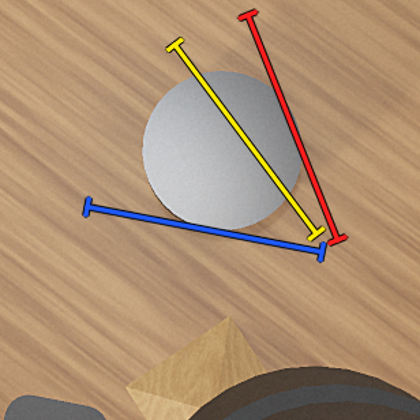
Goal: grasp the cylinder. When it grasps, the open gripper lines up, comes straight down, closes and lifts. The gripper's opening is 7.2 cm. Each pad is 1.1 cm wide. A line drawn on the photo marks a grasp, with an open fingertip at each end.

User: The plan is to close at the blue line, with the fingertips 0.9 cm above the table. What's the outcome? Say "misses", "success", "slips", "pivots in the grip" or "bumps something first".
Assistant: slips
